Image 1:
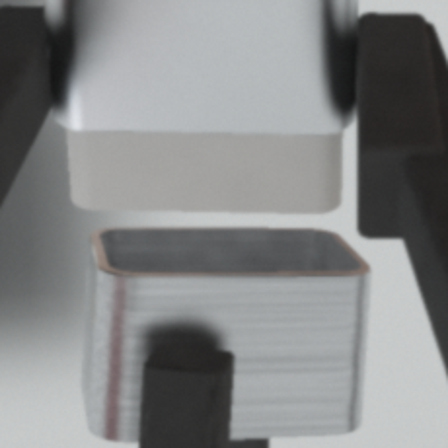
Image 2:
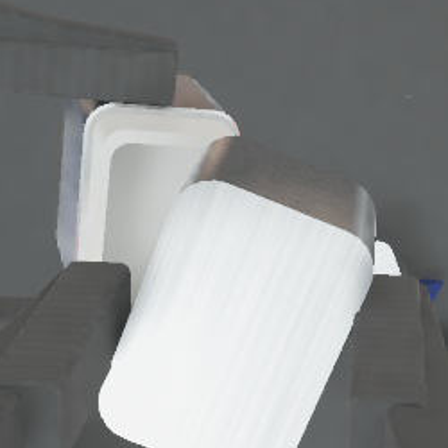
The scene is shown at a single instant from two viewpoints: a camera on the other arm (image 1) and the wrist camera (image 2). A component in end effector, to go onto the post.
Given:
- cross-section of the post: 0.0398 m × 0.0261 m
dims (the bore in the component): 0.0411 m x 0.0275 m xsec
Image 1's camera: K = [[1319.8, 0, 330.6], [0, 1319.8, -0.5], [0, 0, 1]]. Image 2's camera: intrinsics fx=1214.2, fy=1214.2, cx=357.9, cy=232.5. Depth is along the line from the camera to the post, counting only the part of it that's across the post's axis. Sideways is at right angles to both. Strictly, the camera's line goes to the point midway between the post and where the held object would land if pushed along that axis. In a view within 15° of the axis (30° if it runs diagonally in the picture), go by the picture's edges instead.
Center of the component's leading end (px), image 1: [227, 249]
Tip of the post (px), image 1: [213, 166]
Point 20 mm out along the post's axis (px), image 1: [215, 276]
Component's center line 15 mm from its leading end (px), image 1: [222, 337]
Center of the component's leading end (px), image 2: [251, 276]
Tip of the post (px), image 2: [167, 238]
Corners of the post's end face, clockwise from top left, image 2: [104, 128], [249, 137], [225, 340], [86, 338]
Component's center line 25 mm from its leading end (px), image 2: [234, 335]
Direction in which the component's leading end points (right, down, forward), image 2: [0.02, -0.32, 0.95]
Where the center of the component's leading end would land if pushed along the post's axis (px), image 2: [225, 236]
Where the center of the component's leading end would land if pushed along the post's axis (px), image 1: [225, 133]
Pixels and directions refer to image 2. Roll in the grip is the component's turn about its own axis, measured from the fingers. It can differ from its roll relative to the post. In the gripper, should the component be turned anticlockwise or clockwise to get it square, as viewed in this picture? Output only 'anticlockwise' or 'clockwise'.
anticlockwise
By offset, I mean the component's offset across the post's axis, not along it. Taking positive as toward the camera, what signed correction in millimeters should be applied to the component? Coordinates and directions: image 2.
+5.3 mm
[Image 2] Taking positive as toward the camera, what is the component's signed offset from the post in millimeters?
-5.3 mm
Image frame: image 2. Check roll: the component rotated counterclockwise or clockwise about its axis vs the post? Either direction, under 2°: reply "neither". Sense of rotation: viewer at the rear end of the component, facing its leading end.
Clockwise
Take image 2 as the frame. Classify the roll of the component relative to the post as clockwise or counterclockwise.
Clockwise
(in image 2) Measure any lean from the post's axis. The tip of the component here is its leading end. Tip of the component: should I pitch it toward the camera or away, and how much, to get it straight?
Toward, 9°
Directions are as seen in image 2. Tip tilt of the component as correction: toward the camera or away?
As correction, the tip should be tilted 9° toward the camera.
